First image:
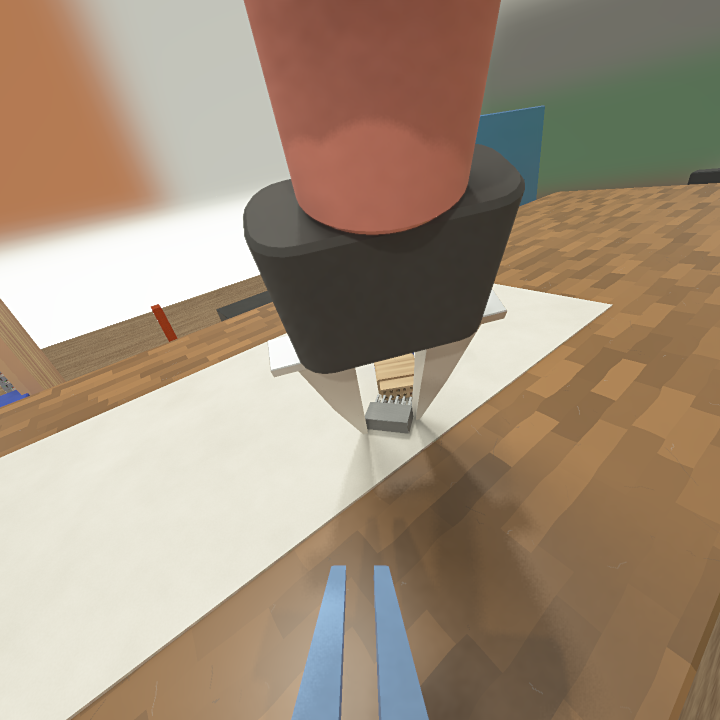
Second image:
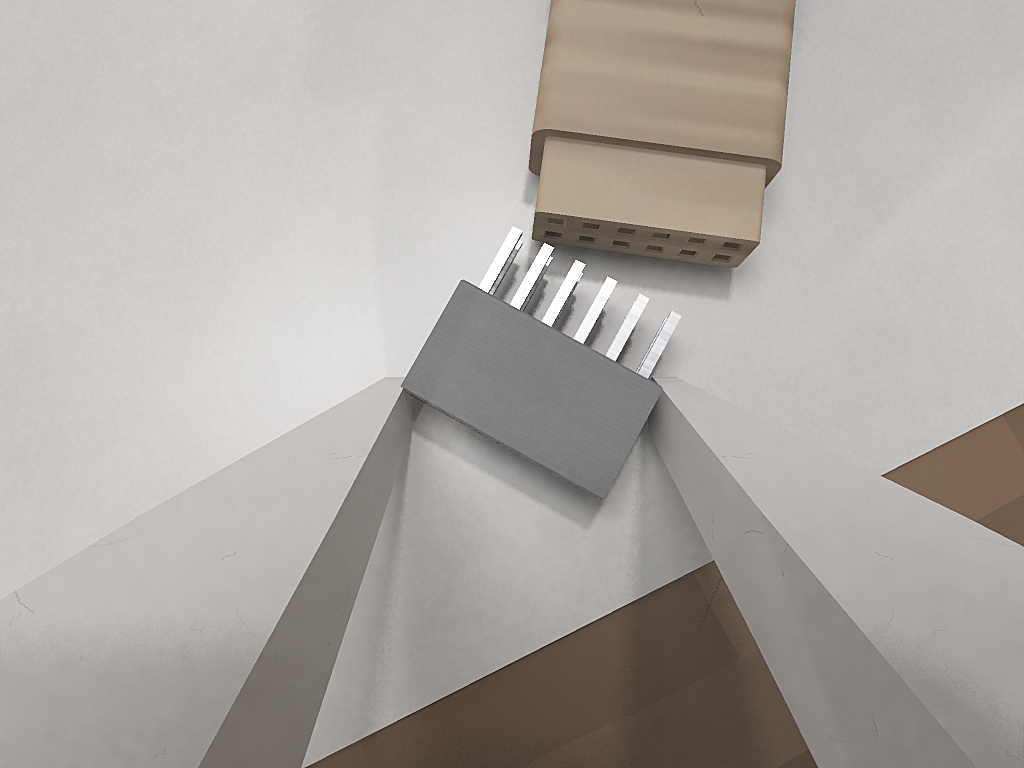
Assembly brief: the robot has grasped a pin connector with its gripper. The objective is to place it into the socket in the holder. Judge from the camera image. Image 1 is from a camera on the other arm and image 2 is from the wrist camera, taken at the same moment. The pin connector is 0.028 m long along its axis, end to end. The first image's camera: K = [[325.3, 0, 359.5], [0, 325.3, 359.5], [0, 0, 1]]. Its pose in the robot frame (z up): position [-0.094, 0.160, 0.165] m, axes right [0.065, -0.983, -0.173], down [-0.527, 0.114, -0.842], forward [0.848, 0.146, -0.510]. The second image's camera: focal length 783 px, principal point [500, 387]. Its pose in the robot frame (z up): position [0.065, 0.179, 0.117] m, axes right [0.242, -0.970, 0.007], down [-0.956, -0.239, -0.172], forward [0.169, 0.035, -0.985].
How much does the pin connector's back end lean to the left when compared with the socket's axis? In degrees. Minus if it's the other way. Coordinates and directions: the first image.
21

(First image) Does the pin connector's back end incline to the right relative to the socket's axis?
No

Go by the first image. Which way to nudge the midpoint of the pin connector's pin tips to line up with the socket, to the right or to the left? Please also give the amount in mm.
Right, 6.0 mm

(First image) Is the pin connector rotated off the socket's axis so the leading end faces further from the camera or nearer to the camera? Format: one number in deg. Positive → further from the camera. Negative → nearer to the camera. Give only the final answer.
-3

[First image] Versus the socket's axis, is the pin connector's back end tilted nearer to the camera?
No

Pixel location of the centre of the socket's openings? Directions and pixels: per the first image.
[401, 392]

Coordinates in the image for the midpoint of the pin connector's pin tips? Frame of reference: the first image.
[395, 398]

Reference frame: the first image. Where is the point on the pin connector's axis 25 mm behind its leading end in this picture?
[387, 423]

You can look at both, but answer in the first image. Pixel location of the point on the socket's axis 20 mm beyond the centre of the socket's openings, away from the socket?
[405, 409]

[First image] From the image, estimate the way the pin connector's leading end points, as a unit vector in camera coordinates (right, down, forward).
[0.30, -0.60, 0.74]

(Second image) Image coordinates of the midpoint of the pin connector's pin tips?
[594, 276]

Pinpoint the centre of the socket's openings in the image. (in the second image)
[640, 240]

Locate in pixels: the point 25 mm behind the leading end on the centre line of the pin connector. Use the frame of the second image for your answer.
[511, 427]

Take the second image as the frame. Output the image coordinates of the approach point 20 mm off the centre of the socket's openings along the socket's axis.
[625, 373]

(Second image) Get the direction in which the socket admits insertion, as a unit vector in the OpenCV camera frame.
[0.14, -0.98, 0.17]

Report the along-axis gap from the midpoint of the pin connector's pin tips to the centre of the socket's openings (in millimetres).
6.4 mm

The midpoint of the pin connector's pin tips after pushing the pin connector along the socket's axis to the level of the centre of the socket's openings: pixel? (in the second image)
[599, 234]

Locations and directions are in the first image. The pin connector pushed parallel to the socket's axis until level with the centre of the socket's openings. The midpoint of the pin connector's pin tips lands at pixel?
[393, 393]

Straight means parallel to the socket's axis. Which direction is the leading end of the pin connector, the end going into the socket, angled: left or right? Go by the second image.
right

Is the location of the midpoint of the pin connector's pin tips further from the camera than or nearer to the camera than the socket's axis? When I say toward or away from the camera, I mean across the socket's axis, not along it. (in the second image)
Nearer

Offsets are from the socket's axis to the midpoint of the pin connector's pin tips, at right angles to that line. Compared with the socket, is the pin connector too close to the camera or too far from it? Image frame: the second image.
Too close
